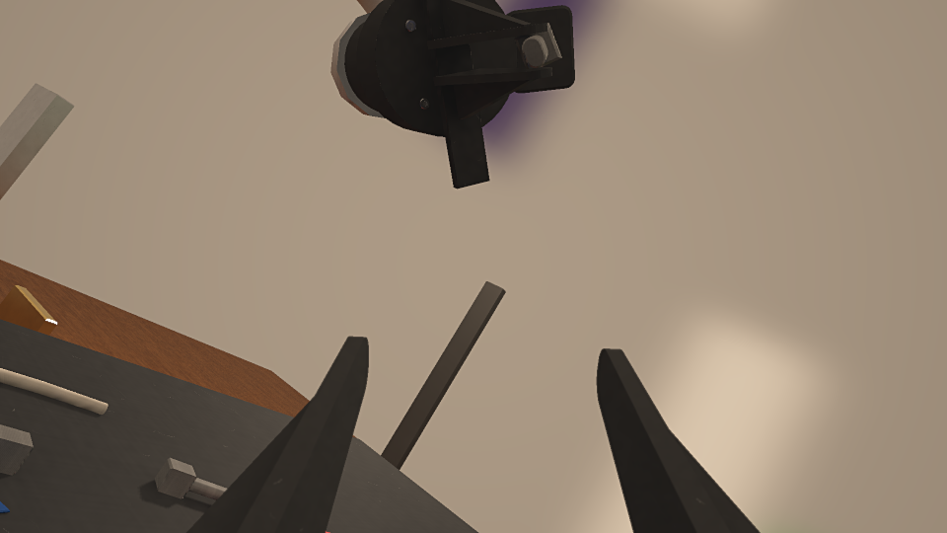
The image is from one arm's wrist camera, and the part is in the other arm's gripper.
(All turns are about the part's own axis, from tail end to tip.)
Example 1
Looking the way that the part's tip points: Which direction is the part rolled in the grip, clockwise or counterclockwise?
clockwise
